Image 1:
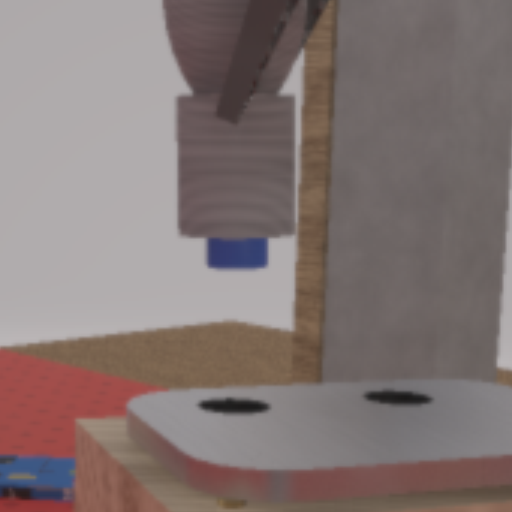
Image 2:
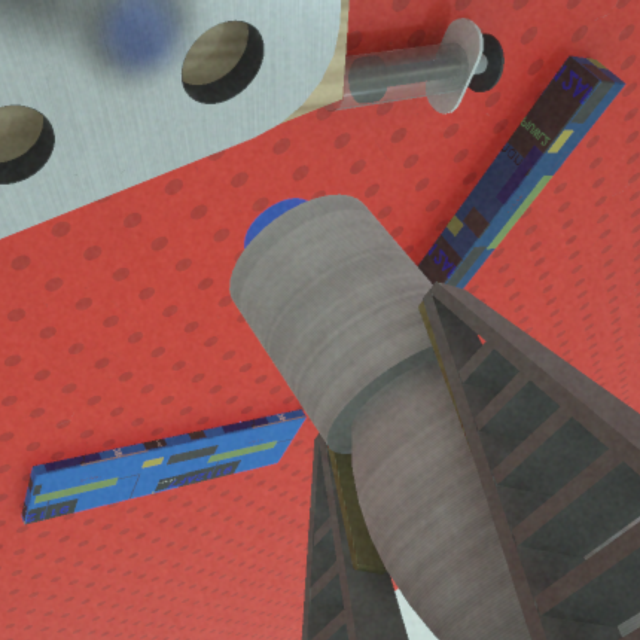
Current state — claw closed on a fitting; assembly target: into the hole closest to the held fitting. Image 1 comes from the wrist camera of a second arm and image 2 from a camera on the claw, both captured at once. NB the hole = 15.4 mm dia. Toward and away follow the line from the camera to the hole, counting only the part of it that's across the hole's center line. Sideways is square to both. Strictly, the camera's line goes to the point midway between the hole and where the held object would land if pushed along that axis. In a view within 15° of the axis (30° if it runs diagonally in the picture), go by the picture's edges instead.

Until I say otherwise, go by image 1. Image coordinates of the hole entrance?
(234, 405)
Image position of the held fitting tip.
(237, 266)
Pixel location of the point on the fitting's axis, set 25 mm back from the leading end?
(236, 151)
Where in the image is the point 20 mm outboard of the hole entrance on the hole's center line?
(236, 313)
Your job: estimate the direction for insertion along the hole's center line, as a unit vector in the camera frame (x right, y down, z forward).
[-0.03, 0.98, 0.20]
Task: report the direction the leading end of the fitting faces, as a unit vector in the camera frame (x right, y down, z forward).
[0.00, 0.98, 0.19]
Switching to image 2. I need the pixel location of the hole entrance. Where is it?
(223, 64)
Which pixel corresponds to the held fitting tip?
(278, 228)
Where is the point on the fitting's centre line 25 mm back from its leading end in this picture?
(360, 339)
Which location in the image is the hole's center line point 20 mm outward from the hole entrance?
(276, 132)
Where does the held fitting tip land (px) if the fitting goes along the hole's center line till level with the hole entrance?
(206, 126)
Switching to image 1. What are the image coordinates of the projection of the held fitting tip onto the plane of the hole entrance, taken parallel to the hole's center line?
(233, 393)
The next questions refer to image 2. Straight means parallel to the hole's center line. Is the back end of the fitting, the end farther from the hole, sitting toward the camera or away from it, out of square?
Away from it
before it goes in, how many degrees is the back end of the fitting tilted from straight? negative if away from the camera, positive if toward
-1.8°
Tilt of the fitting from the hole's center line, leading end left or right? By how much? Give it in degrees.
1.2° left
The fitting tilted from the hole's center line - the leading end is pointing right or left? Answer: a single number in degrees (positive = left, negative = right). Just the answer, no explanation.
1.2
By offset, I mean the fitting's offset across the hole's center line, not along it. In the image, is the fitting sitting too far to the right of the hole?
No
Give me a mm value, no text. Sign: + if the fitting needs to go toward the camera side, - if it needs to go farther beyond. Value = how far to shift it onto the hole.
9.2
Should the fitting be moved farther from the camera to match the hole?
No
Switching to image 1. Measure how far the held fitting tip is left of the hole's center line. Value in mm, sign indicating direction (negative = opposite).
0.2
